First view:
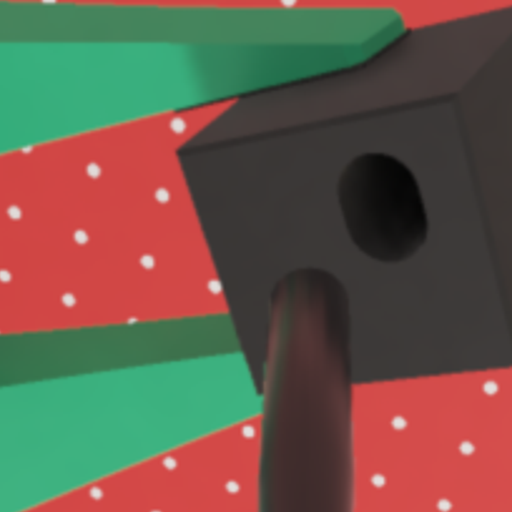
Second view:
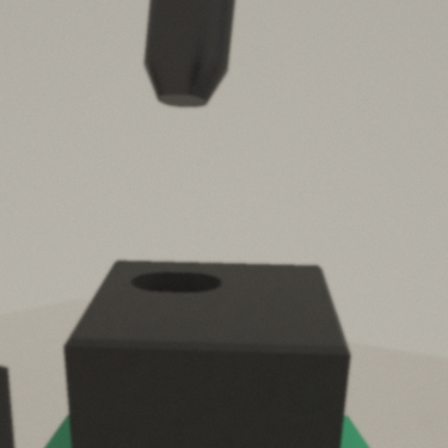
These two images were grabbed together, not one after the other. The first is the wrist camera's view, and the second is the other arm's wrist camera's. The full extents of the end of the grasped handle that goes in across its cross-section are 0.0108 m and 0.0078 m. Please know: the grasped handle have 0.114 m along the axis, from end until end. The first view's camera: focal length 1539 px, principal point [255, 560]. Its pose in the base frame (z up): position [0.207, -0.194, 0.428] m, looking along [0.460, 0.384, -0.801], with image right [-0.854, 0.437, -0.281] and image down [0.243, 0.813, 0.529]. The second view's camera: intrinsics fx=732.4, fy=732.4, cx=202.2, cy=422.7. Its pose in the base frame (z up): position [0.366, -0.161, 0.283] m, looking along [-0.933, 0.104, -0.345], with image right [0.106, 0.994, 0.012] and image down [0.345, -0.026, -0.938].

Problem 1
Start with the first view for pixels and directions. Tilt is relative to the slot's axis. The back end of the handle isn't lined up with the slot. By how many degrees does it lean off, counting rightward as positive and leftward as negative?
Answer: +21°
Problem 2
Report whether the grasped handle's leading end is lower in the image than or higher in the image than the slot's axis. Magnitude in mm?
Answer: 1 mm lower
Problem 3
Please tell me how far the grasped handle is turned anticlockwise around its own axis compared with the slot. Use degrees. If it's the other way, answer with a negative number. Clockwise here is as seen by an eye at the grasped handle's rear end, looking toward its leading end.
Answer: -19
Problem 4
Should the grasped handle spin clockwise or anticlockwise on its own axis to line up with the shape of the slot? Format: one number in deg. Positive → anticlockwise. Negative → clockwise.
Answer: +19
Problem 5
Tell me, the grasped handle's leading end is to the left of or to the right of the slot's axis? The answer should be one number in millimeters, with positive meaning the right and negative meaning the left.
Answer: 0
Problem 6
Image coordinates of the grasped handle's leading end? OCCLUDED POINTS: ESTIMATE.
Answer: [309, 302]
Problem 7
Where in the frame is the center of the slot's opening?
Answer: [382, 208]
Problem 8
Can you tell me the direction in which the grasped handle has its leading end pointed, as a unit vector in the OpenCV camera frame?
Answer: [0.04, -0.56, 0.83]
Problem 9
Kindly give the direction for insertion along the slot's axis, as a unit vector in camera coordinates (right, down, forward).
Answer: [0.39, -0.54, 0.74]
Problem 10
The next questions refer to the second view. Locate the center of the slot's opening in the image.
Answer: [176, 281]
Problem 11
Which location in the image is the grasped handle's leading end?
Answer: [182, 101]
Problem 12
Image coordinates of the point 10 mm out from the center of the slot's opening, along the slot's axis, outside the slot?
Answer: [176, 208]
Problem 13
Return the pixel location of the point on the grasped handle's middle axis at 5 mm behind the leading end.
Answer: [186, 59]
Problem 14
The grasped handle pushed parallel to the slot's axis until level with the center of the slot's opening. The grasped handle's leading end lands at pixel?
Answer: [182, 281]
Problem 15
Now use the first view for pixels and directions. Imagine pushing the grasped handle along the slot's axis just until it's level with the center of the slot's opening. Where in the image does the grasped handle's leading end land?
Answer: [384, 215]
